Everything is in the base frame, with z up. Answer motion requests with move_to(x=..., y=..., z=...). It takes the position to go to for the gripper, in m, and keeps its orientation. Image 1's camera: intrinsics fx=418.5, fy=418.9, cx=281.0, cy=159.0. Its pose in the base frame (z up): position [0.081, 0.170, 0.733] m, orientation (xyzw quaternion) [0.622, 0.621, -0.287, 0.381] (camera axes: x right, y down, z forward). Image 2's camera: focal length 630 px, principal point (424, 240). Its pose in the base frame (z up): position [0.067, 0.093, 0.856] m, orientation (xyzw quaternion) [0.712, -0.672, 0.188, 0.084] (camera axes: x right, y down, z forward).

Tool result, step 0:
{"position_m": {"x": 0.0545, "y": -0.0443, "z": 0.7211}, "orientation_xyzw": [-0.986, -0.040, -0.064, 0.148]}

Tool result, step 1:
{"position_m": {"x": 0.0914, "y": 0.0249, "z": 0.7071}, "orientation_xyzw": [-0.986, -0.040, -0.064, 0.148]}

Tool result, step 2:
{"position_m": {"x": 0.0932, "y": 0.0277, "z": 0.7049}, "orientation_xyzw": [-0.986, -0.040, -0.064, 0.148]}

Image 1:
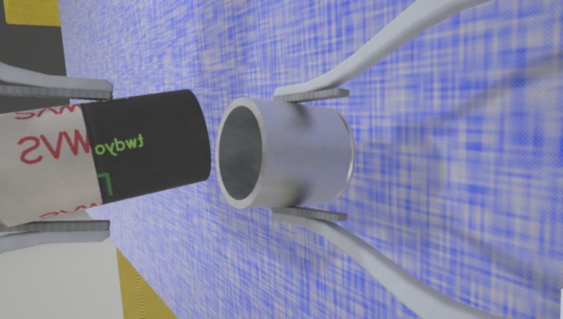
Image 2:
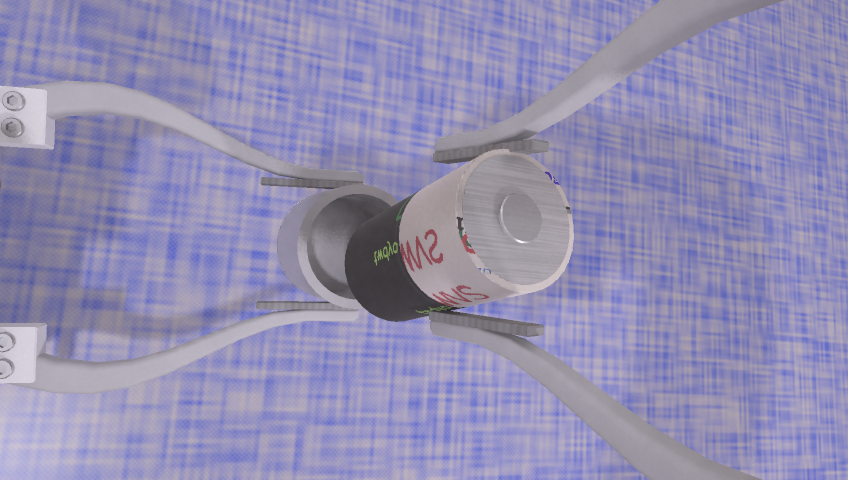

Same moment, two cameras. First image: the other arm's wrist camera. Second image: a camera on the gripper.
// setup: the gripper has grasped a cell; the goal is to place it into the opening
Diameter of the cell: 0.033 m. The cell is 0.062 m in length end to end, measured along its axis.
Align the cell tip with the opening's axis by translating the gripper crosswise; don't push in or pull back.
move_to(x=0.0987, y=0.0352, z=0.7057)

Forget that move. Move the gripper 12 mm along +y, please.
move_to(x=0.0932, y=0.0397, z=0.7049)

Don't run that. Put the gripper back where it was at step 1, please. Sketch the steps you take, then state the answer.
Now at {"x": 0.0932, "y": 0.0277, "z": 0.7049}
Move by {"x": -0.0018, "y": -0.0028, "z": 0.0022}
x: 0.0932 - 0.0018 = 0.0914
y: 0.0277 - 0.0028 = 0.0249
z: 0.7049 + 0.0022 = 0.7071
So: move_to(x=0.0914, y=0.0249, z=0.7071)
